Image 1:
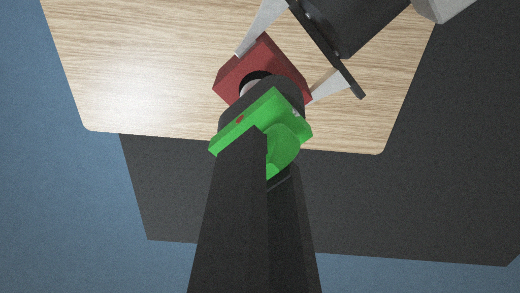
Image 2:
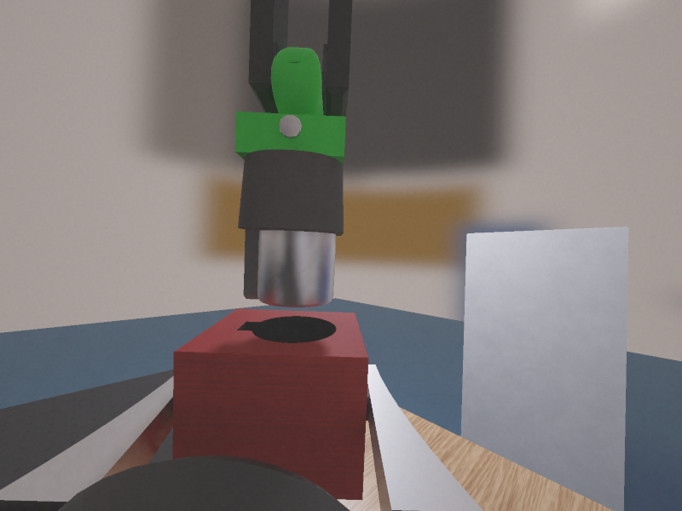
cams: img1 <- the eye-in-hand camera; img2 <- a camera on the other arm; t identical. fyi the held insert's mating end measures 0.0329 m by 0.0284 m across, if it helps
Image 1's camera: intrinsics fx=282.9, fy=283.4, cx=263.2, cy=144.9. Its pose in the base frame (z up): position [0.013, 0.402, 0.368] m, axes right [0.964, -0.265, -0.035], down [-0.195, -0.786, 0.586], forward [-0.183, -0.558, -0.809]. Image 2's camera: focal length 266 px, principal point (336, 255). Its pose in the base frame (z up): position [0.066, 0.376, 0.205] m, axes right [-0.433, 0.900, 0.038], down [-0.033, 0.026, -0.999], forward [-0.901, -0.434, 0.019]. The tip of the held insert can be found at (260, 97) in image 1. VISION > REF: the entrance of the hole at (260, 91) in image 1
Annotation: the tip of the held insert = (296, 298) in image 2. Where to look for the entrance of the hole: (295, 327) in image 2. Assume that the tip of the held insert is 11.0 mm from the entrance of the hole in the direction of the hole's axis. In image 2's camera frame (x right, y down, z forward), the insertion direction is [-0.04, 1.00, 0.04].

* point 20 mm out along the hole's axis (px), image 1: (260, 103)
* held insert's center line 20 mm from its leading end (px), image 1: (259, 110)
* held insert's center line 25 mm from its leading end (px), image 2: (298, 233)
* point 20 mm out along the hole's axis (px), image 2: (296, 275)
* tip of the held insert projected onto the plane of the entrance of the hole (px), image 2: (295, 327)
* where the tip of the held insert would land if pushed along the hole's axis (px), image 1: (260, 91)
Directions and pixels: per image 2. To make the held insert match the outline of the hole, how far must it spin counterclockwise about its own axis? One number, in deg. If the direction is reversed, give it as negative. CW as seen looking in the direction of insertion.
0.0
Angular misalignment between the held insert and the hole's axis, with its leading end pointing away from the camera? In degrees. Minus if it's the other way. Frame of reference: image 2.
-0.1
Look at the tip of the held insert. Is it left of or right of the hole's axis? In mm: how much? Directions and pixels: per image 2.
0.0 mm
